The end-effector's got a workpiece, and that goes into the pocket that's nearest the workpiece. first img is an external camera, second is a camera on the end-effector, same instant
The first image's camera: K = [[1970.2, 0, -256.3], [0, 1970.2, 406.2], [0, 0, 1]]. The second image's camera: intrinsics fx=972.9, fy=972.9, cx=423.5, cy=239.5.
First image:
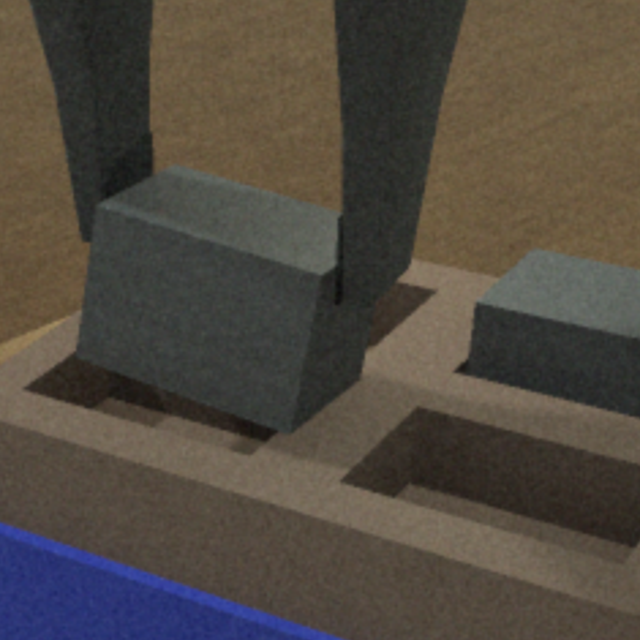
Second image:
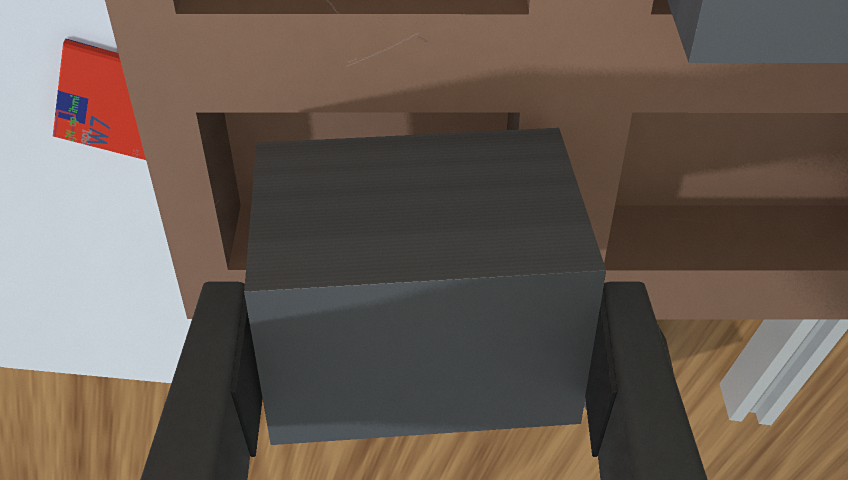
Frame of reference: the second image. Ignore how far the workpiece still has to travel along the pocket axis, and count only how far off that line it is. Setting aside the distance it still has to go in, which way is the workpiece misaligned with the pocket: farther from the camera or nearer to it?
Nearer
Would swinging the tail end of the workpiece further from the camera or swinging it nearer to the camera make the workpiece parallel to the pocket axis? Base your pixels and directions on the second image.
further
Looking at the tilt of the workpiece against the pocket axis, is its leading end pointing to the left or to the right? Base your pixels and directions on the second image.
left
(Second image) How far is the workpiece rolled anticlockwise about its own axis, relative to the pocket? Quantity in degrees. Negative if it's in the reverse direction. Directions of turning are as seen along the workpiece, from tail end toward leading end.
0
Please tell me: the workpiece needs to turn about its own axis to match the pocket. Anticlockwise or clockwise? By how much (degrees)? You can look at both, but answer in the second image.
0°
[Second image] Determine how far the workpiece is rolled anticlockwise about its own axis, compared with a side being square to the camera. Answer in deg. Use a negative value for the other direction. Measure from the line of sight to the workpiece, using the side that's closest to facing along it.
-4
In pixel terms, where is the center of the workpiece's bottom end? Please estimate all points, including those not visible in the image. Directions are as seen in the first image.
(217, 368)
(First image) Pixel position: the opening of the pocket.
(175, 386)
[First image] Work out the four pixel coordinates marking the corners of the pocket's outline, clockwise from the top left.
(21, 389), (110, 325), (332, 383), (250, 456)
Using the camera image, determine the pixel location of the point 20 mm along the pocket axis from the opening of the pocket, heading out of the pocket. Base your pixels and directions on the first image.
(180, 284)
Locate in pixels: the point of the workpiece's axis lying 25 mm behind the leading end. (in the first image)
(239, 237)
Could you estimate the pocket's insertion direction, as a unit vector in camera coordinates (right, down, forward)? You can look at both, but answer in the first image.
[0.06, 0.88, 0.46]
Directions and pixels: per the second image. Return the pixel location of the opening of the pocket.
(362, 197)
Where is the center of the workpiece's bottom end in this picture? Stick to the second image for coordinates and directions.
(410, 214)
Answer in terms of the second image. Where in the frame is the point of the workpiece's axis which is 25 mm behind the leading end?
(424, 340)
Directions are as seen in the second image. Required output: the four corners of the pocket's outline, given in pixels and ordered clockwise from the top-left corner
(195, 112), (520, 112), (506, 270), (227, 270)
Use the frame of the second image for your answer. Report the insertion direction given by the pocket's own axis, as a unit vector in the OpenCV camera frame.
[0.00, -0.70, 0.71]
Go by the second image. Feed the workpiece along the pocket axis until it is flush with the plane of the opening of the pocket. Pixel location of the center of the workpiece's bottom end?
(410, 191)
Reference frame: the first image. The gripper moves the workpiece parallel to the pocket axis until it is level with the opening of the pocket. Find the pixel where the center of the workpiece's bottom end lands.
(215, 394)
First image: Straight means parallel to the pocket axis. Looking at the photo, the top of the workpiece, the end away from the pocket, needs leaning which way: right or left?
left
